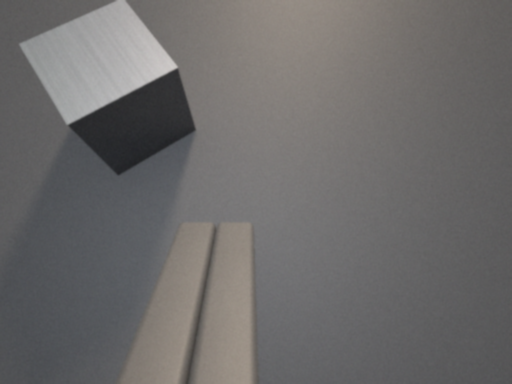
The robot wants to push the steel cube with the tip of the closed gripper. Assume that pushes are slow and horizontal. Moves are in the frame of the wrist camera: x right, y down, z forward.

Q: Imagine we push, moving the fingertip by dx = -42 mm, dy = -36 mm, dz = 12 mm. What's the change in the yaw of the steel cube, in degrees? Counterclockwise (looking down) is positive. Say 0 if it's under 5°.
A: -25
